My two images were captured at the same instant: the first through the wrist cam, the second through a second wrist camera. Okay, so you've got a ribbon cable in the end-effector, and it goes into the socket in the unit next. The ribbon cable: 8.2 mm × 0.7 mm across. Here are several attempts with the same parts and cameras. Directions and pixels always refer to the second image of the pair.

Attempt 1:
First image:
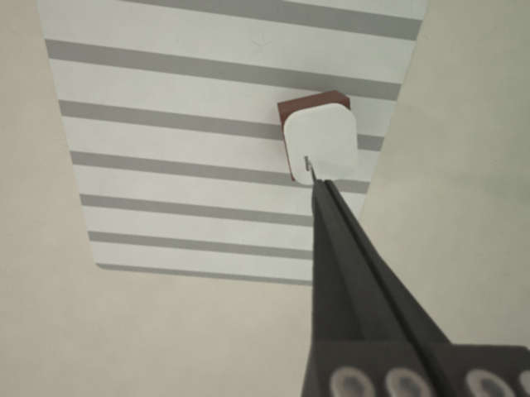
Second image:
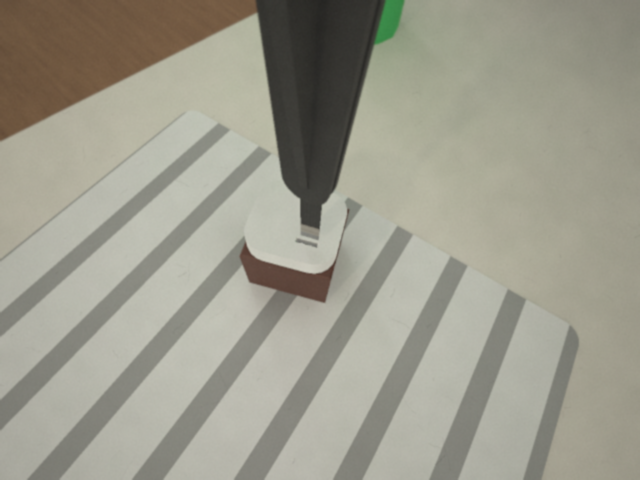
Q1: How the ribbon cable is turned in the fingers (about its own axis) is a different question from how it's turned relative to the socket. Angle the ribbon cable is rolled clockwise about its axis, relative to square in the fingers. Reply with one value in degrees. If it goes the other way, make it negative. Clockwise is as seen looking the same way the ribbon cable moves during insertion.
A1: -12.2

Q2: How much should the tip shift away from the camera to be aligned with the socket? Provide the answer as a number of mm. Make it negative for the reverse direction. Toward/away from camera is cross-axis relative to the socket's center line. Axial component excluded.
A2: -1.0

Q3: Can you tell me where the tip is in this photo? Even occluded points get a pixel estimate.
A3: (309, 237)

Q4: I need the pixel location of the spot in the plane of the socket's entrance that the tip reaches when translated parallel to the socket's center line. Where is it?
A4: (309, 240)

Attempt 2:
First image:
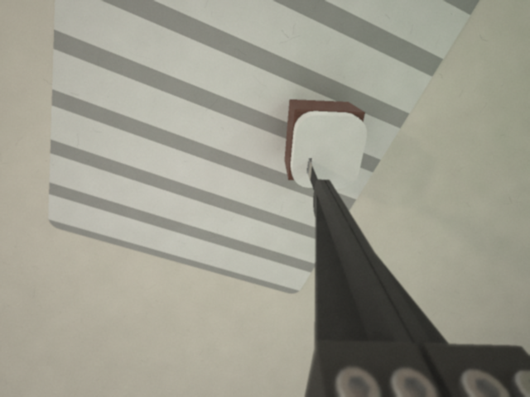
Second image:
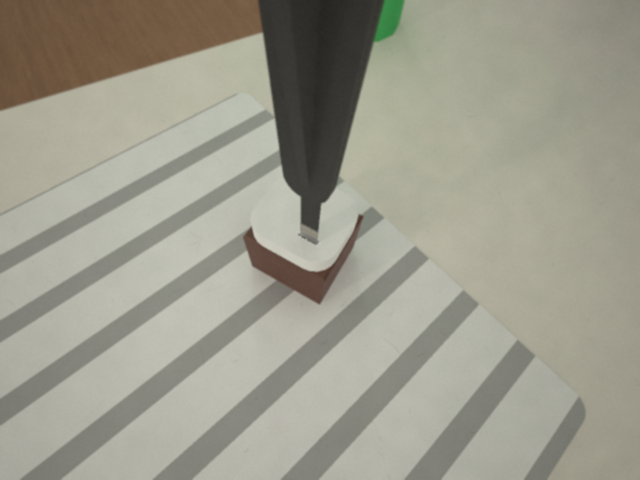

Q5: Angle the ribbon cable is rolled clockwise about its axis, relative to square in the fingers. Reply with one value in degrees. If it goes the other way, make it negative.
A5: 0.0

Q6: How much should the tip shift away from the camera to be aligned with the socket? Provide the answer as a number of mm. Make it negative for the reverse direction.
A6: 0.5

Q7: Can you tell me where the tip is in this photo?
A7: (308, 238)

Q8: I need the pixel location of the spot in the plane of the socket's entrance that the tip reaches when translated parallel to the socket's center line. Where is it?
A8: (308, 239)
